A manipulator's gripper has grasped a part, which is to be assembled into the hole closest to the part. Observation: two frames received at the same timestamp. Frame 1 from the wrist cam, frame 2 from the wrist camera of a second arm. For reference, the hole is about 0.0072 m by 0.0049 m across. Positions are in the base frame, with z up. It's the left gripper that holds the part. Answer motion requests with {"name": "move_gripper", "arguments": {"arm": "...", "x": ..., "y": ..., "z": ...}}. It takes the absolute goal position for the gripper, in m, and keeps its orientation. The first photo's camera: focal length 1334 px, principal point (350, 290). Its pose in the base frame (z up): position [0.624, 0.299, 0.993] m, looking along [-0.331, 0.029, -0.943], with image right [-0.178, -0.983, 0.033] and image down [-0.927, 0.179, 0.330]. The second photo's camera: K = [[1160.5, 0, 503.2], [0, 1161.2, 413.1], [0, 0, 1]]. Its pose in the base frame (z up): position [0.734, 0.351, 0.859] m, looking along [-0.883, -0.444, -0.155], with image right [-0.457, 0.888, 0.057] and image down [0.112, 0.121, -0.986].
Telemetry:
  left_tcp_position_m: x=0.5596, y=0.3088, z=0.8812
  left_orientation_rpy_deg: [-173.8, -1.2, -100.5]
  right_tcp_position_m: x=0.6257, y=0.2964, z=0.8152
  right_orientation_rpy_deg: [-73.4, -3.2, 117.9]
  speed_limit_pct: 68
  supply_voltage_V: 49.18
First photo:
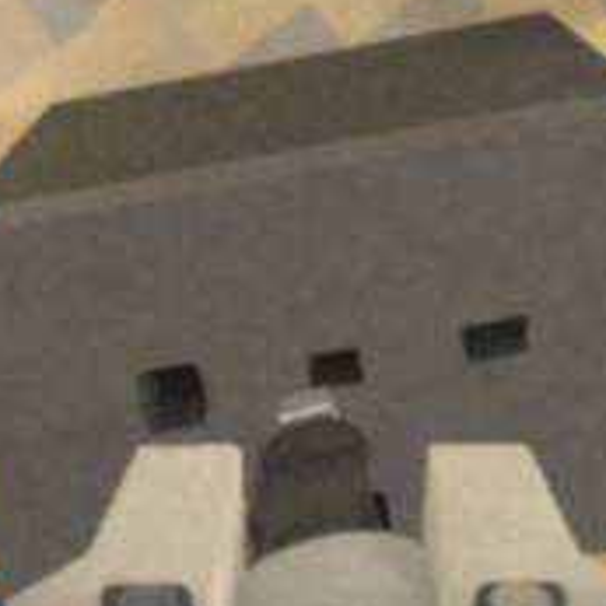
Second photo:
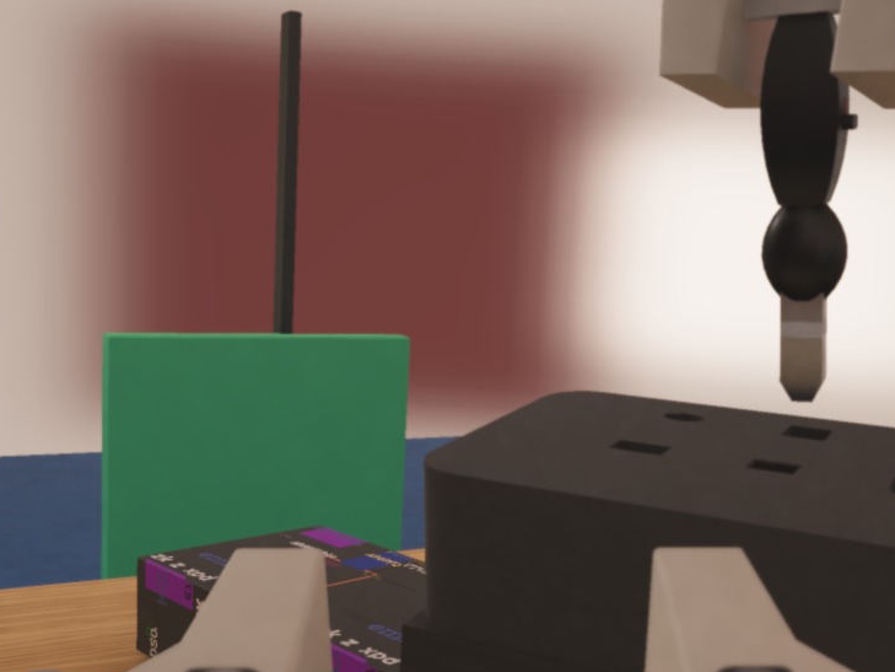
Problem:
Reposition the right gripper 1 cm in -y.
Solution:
{"name": "move_gripper", "arguments": {"arm": "right", "x": 0.6257, "y": 0.2864, "z": 0.8152}}
